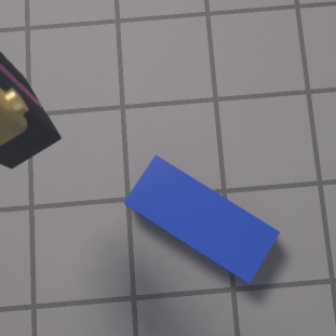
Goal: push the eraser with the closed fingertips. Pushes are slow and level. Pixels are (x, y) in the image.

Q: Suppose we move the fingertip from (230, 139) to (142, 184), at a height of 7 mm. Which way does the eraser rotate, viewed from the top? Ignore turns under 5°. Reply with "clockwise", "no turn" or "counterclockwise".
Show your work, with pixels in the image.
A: In the image, it goes mostly left.
The center of mass is at (201, 219).
The push's line passes above the center of mass.
Pushing left, above the center of mass, turns it counterclockwise.
Answer: counterclockwise
